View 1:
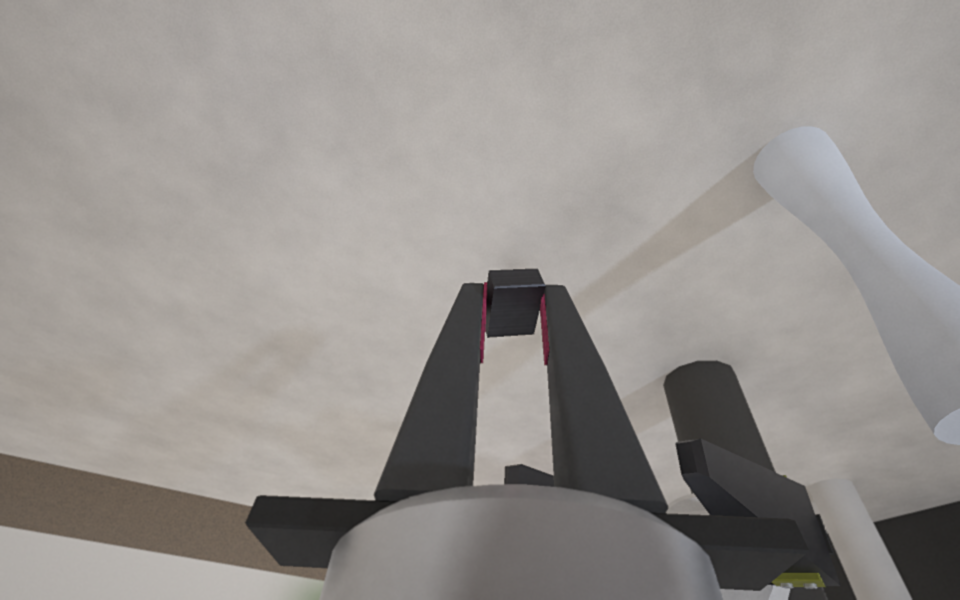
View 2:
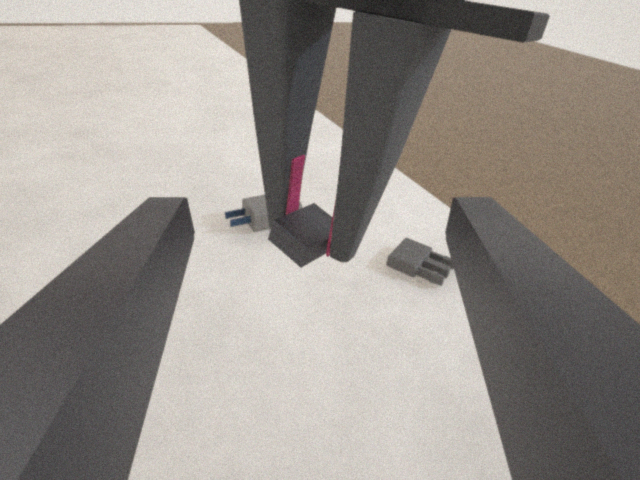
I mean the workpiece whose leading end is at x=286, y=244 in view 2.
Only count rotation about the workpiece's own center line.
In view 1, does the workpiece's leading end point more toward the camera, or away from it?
Away
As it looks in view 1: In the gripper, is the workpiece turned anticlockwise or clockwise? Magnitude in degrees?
Anticlockwise, 12.9 deg
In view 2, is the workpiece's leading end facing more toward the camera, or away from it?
Toward
